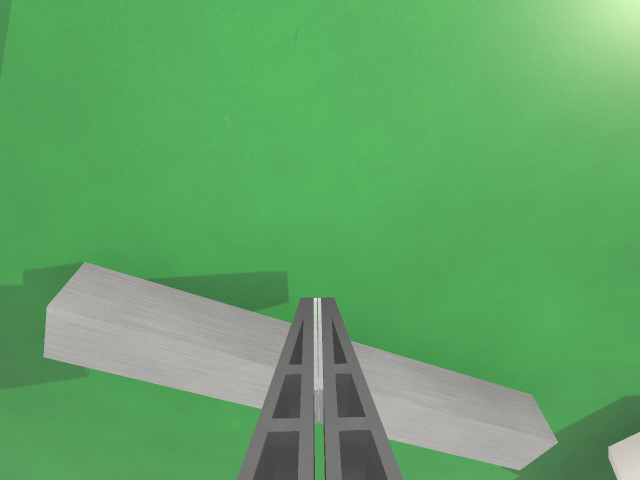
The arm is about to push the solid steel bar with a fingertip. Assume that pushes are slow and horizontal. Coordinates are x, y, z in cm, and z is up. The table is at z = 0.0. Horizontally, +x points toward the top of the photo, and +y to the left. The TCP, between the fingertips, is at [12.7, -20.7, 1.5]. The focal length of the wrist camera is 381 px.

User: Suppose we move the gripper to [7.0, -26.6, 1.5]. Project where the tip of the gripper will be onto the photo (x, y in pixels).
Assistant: [479, 427]

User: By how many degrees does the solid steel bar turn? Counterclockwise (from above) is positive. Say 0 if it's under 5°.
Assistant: -9

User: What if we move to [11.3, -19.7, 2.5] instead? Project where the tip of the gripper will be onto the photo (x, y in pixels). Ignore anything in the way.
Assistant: [281, 376]
